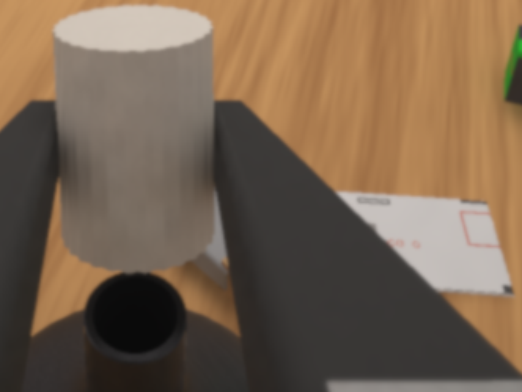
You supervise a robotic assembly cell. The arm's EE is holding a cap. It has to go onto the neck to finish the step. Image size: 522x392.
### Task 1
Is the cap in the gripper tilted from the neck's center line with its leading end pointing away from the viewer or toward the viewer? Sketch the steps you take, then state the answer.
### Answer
If it were straight, the cap would be seen about 39° from end-on
It's seen about 61° from end-on
Its top leans 61 - 39 = 22° away from the viewer, so its leading end points toward the viewer
Answer: toward

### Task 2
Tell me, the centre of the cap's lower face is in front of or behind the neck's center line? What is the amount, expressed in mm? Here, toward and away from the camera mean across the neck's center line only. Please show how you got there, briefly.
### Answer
Leading end at (138, 230), neck at (135, 314)
Gap along the axis ≈ 7.5 mm
Pushed straight on, it lands at (138, 269)
Its miss has a component of 44.6 px away from the viewer
Scale that way ≈ 7.09 px/mm
Offset = 44.6 / 7.09 = 6.3 mm
Answer: behind, 6.3 mm
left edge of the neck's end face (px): (83, 314)
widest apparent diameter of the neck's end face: 104 px
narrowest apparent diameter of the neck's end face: 94 px
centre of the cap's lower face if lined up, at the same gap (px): (135, 275)
